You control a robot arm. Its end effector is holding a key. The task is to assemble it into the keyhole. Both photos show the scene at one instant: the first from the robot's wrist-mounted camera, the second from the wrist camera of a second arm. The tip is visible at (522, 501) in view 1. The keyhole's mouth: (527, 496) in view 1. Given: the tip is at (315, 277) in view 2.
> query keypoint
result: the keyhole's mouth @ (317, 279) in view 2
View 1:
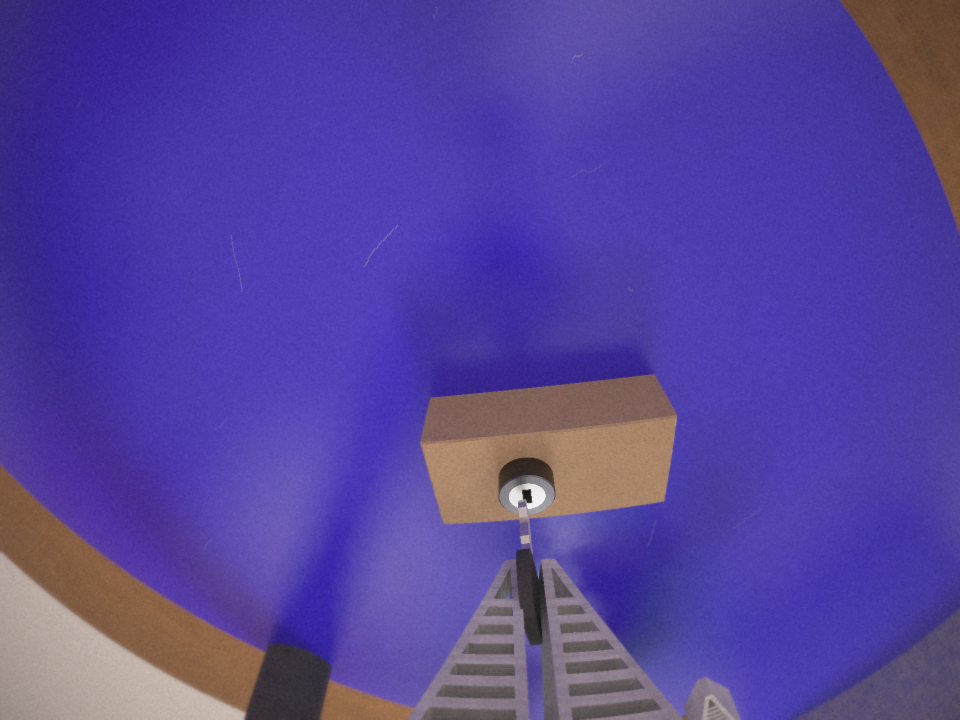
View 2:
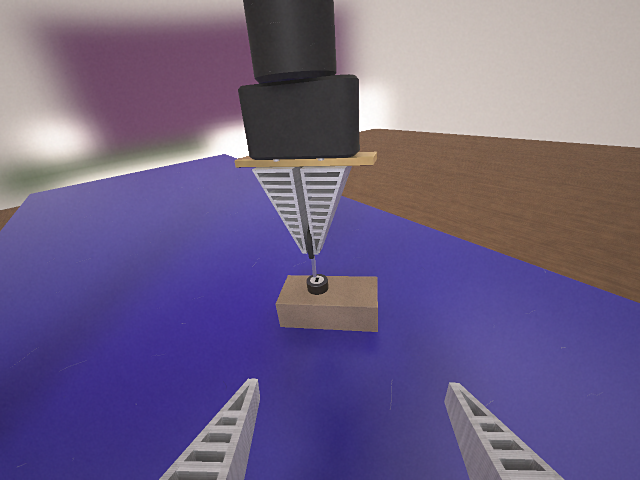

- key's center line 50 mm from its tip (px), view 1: (534, 634)
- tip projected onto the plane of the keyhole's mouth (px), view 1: (522, 496)
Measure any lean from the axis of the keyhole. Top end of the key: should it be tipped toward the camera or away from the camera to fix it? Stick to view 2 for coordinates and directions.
away
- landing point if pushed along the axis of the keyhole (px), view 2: (315, 279)
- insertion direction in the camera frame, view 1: [0.03, -0.47, 0.88]
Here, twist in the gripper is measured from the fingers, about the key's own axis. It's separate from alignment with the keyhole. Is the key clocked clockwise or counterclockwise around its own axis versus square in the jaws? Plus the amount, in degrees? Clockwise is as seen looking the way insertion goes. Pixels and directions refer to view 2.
counterclockwise, 13 degrees
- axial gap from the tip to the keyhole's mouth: 2.4 mm
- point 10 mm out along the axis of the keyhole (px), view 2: (315, 270)
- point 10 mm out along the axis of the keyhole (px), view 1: (528, 518)
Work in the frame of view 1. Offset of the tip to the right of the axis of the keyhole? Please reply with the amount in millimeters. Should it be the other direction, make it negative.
-1.6
